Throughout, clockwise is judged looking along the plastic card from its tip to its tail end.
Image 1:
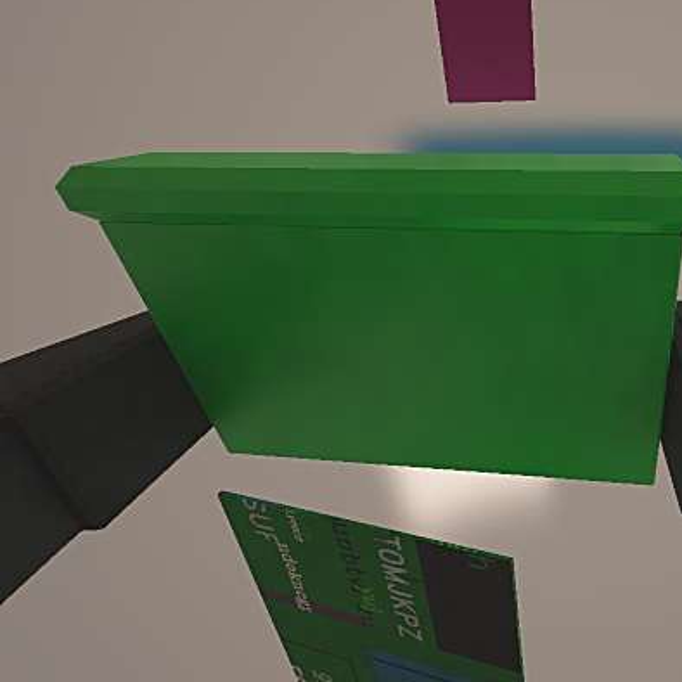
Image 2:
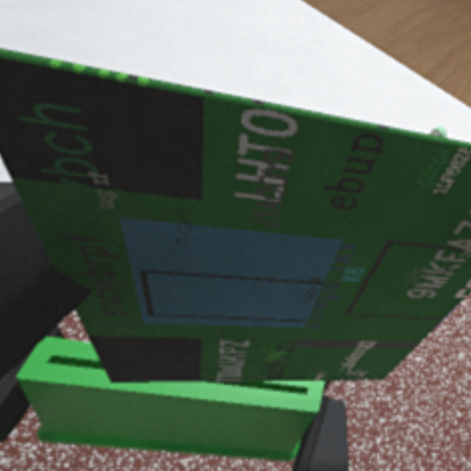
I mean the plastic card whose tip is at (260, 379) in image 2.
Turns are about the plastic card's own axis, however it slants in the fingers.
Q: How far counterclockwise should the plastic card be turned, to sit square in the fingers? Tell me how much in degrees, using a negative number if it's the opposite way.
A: 5
